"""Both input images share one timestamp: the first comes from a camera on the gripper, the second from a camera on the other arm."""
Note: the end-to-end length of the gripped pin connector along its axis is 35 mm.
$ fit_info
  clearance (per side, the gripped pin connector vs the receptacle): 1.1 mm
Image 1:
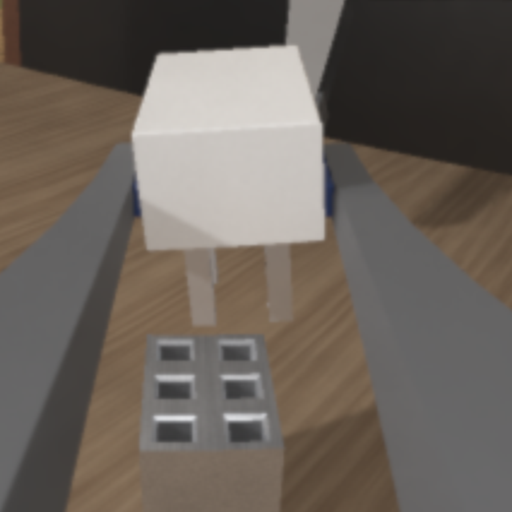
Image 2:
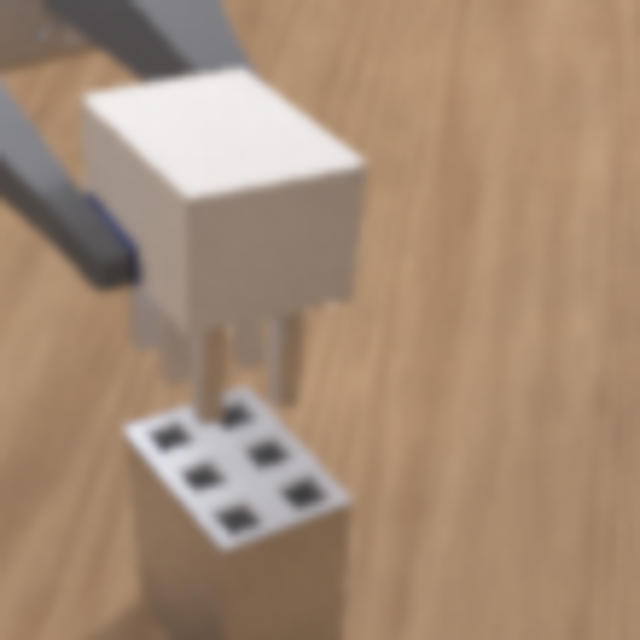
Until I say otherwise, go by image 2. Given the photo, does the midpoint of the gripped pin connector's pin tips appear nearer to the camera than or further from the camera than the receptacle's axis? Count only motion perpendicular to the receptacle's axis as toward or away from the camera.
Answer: nearer

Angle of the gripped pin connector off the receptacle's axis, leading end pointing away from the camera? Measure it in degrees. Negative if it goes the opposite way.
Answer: -6

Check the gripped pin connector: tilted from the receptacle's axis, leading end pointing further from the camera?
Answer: no

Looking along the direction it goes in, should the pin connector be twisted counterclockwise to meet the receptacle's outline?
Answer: Yes.

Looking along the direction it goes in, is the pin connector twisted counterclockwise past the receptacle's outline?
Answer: No.

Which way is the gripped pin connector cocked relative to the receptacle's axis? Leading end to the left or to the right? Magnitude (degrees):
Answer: 3 deg left

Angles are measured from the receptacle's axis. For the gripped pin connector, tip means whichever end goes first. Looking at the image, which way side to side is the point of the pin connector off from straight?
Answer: Left
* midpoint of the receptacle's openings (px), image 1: (208, 386)
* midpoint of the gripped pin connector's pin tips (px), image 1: (241, 276)
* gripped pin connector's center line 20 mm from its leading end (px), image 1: (233, 172)
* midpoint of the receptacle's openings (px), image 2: (235, 463)
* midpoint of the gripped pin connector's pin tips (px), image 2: (211, 372)
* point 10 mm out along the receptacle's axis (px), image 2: (234, 412)
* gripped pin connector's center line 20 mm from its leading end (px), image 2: (214, 241)
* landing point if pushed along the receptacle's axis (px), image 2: (214, 486)
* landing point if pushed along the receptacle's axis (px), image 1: (239, 375)
